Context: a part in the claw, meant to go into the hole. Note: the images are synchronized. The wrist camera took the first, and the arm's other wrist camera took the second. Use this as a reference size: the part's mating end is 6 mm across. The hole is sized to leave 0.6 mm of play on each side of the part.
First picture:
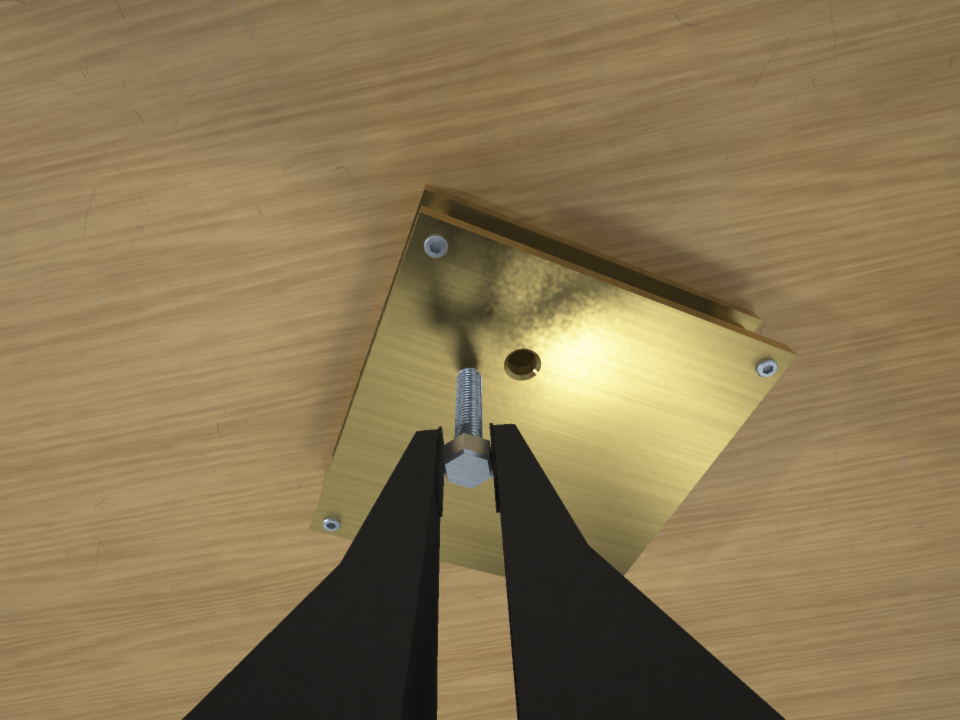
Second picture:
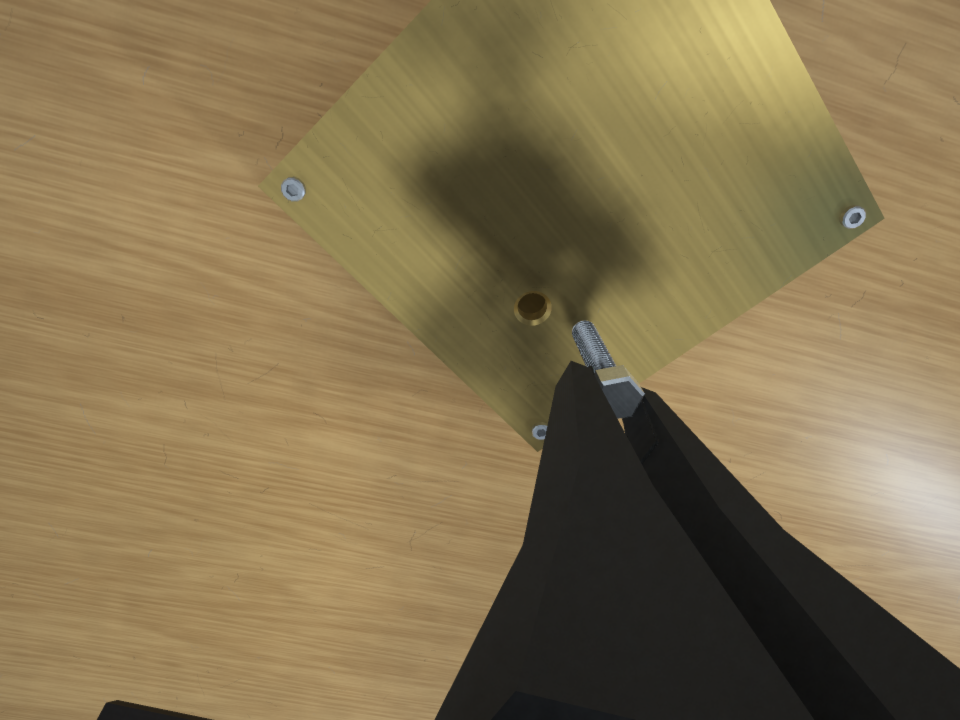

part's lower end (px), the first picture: [469, 377]
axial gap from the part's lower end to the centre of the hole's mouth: 3 mm
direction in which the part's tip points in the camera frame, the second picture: [-0.05, -0.47, 0.88]
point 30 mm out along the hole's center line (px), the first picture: [537, 444]
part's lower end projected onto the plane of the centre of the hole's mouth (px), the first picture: [469, 370]
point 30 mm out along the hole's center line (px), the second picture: [546, 371]

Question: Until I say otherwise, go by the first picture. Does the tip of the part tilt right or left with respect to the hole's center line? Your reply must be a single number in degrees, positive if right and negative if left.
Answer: 2
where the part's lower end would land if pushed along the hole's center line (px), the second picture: [581, 325]
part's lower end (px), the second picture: [583, 330]
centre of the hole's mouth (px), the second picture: [532, 308]
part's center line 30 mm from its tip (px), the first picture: [468, 465]
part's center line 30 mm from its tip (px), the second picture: [615, 396]
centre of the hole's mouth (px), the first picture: [522, 364]
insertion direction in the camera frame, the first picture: [-0.03, -0.51, 0.86]

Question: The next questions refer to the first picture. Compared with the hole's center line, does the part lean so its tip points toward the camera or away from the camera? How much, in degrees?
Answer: toward, 2 deg

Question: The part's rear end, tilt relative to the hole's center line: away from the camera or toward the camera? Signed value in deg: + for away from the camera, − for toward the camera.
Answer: 2

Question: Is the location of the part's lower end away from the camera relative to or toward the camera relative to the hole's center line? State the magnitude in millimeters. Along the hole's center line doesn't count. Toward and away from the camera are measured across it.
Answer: 0 mm

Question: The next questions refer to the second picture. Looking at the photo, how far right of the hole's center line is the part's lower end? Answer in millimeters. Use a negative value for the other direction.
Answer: 10

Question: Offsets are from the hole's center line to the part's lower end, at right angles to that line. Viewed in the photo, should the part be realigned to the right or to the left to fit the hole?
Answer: Left
